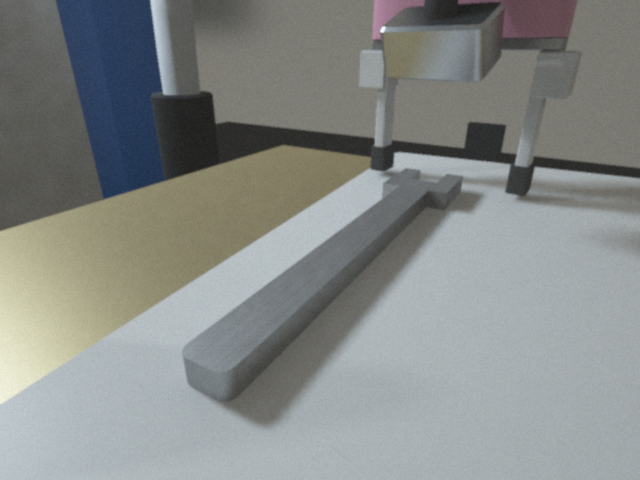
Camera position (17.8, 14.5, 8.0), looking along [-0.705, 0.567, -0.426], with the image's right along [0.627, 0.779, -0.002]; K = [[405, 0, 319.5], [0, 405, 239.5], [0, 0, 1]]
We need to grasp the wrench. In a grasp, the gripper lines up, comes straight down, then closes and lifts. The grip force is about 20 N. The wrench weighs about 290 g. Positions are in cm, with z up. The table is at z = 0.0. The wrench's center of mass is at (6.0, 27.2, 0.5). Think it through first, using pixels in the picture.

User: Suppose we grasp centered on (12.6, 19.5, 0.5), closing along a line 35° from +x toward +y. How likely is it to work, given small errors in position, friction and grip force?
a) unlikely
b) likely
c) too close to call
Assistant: Open fingertips: (203, 363) and (528, 436)
Their height above the table: 0.5 cm
Way in: a finger hits the wrench at (183, 356).
Answer: a
